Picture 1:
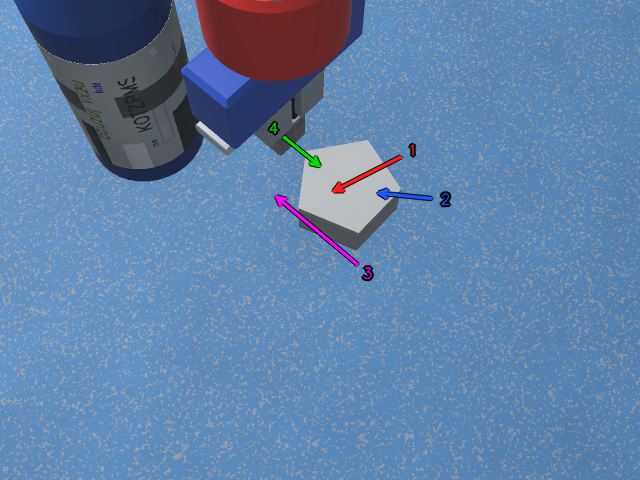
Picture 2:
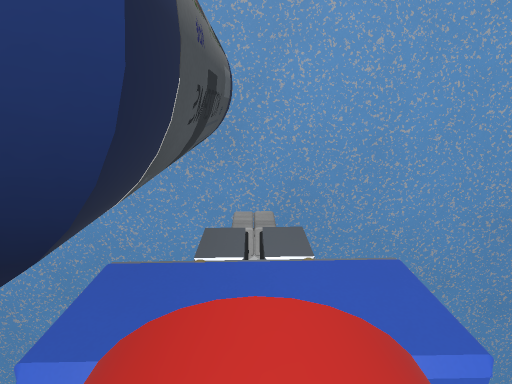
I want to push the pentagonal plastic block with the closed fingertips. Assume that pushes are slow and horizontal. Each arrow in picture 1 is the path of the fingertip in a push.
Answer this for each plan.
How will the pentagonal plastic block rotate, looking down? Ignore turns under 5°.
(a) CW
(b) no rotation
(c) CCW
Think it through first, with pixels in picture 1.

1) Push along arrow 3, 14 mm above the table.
Center of mass: [345, 193]
Path: [357, 264] to [276, 197]
Looking along the push, its line passes 27 mm left of the center of mass.
Pushing on the left turns it clockwise.
Answer: a
